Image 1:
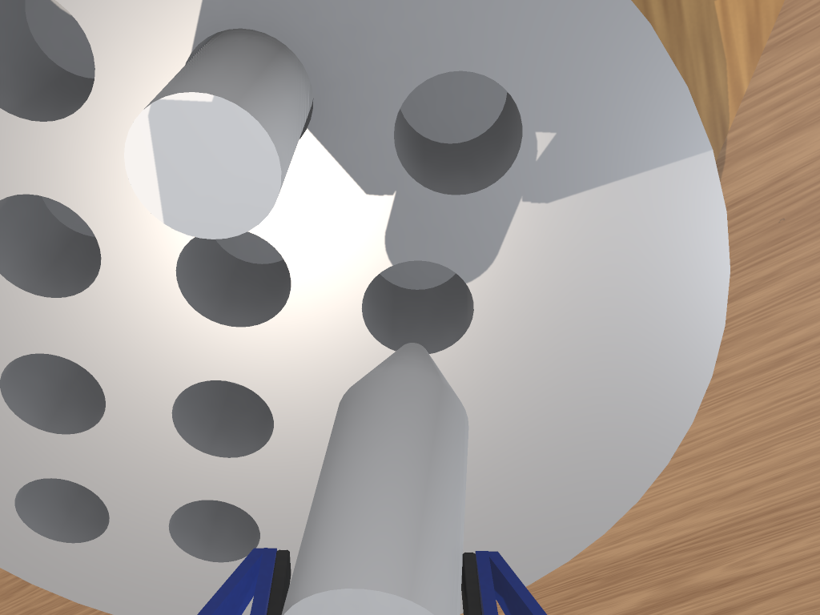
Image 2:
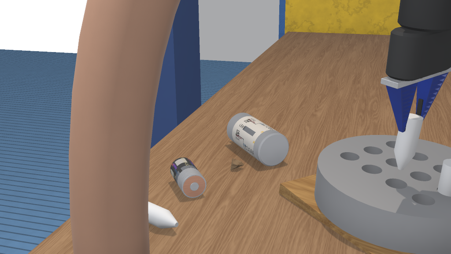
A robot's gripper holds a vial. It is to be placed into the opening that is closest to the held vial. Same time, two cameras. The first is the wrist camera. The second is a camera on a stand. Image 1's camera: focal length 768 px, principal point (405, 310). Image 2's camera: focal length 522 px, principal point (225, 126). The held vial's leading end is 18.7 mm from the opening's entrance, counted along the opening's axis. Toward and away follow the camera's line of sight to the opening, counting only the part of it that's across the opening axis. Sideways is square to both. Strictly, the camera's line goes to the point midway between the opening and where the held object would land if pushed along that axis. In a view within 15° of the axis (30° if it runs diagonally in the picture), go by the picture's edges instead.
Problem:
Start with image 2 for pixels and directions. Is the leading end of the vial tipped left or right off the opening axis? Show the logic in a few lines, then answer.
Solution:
Leading end at (400, 169)
50 mm back along its center line: (410, 127)
If it were straight, that would be at (407, 127)
The difference has a component of 2.4 px right
At about 0.98 px/mm, that's 2.4 / 0.98 = 2.4 mm
Its tail end leans asin(2.4 / 50) = 3° that way, so its leading end points left
Final answer: Left
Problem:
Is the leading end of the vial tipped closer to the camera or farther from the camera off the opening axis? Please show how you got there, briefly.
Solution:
If it were straight, the vial would be seen about 65° from end-on
It's seen about 69° from end-on
Its tail end leans 69 - 65 = 4° farther from the camera, so its leading end points closer to the camera
Final answer: Closer
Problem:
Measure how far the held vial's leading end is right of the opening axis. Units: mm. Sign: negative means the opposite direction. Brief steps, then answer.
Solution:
Leading end at (400, 169), opening at (396, 183)
Gap along the axis ≈ 18.7 mm
Pushed straight in, it lands at (398, 183)
Its miss has a component of 1.8 px right
Scale that way ≈ 0.93 px/mm
Offset = 1.8 / 0.93 = 1.9 mm
Final answer: 1.9
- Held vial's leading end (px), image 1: (413, 354)
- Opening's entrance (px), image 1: (417, 309)
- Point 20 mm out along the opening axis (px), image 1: (417, 366)
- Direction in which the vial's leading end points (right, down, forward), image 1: [0.10, -0.53, 0.84]
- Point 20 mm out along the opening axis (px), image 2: (398, 167)
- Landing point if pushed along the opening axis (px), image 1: (413, 303)
